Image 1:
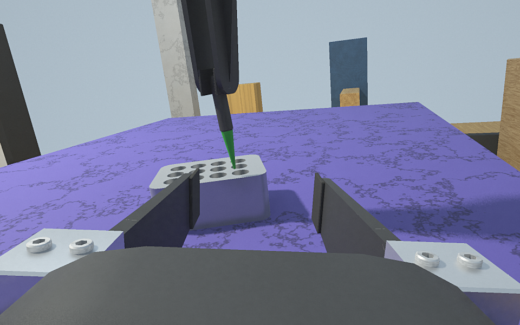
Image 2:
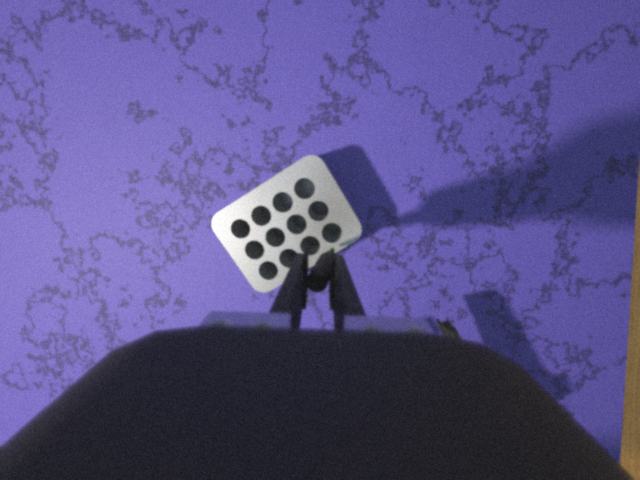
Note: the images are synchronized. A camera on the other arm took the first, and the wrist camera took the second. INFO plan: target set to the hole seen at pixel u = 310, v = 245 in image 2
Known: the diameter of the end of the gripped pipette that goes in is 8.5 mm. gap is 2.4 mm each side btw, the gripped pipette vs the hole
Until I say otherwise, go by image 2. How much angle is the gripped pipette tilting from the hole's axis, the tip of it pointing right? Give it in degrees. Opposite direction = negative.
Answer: +6
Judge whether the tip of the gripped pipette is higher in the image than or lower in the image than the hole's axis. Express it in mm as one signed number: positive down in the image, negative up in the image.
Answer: +0.3
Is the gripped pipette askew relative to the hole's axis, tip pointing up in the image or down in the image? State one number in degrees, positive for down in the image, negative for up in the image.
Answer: +1
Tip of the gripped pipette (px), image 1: (234, 168)
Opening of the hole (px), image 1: (218, 175)
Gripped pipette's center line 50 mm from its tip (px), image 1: (220, 99)
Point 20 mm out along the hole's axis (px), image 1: (214, 149)
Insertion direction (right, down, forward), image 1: [0.10, 0.96, 0.27]
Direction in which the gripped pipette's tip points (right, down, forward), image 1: [0.18, 0.96, 0.21]
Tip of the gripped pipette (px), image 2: (333, 248)
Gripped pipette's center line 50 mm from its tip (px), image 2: (321, 271)
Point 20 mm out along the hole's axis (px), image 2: (307, 253)
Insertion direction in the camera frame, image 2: [0.05, -0.22, 0.98]
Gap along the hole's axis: 5.7 mm
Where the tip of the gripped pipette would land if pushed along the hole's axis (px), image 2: (333, 246)
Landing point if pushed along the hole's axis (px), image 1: (235, 176)
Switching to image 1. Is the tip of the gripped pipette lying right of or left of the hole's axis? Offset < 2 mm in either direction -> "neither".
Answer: Right
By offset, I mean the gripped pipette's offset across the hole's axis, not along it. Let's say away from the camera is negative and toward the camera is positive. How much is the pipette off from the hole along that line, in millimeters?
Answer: +8.6 mm
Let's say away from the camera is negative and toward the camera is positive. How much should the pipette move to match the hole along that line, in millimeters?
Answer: -8.6 mm
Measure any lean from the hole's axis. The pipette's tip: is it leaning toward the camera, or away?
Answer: toward
